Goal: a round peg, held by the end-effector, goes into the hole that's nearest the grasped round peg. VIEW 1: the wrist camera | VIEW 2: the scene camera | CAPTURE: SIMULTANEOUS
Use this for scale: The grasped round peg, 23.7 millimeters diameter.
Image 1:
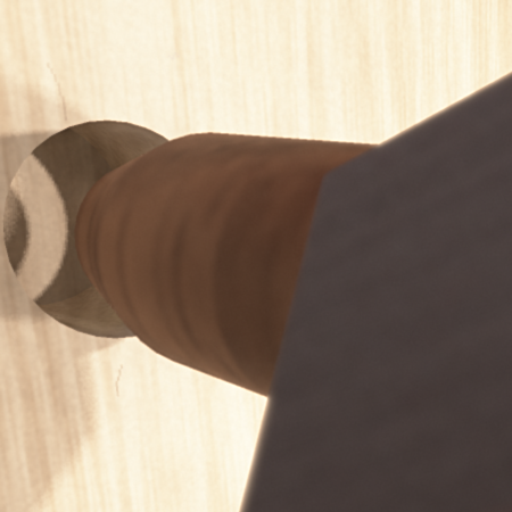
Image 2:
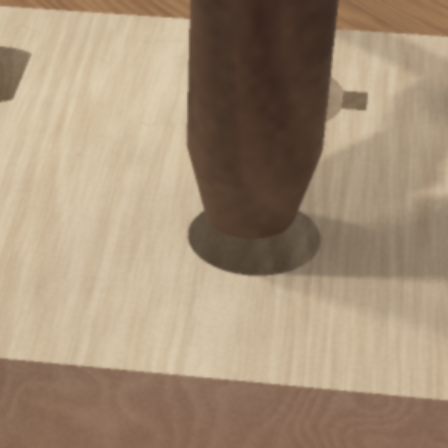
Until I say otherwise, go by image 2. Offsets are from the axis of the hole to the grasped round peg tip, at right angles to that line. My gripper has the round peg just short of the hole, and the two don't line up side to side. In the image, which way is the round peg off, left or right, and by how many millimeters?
Left, 1 mm

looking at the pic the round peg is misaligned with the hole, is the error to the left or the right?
to the left
